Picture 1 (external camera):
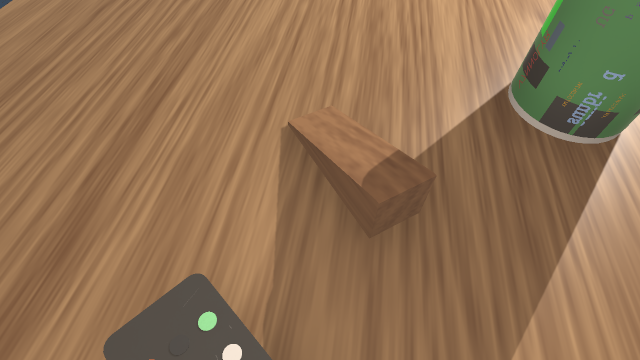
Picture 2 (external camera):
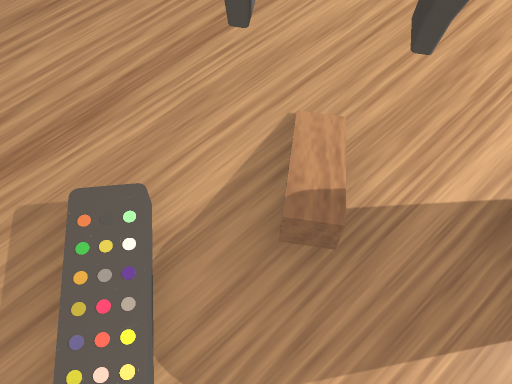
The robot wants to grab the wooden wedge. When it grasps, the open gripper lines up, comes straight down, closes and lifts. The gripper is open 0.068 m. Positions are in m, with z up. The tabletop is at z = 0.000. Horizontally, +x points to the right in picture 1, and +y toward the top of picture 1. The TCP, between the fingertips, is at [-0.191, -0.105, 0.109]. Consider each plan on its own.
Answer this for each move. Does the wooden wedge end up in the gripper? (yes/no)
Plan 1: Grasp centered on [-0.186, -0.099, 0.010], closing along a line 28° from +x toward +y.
yes
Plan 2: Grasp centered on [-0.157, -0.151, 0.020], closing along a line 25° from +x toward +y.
yes
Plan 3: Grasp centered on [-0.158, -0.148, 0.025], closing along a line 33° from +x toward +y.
yes
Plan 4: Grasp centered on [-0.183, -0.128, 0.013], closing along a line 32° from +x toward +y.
yes
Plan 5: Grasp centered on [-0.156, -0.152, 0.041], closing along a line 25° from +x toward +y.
no
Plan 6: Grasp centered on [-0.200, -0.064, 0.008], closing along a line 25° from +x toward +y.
no
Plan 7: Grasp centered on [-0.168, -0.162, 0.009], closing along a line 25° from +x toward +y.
yes
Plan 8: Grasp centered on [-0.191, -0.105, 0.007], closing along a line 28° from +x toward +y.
yes
